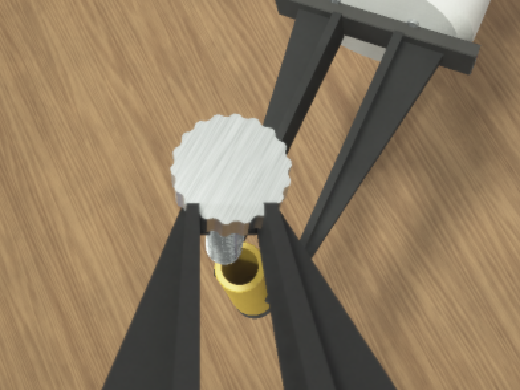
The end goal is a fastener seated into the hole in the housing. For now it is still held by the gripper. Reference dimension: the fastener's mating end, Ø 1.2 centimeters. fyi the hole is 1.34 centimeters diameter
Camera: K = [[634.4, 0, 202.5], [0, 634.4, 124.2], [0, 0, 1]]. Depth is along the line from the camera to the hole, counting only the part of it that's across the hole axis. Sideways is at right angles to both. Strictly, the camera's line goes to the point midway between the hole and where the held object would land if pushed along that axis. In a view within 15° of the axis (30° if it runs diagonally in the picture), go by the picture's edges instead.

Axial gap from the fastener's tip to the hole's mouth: 17.8 mm
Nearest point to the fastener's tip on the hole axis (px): (232, 251)
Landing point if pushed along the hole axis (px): (231, 262)

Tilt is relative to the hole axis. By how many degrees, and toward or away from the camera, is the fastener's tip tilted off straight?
4.5 degrees, away from the camera.

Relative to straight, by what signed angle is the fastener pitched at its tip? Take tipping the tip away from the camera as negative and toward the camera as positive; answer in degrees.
-4.5°
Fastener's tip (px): (223, 247)
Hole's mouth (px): (239, 266)

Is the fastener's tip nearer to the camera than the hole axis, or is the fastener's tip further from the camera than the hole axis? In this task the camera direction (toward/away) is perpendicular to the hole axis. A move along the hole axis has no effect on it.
Further

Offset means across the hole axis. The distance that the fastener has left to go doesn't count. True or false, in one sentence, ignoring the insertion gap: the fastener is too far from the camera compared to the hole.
True, it is too far from the camera.

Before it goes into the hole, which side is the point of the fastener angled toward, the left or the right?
It's angled toward the left.

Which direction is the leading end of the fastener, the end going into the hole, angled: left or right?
left
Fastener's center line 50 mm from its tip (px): (229, 190)
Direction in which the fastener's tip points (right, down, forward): [0.00, 0.47, 0.88]
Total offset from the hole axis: 3.2 mm
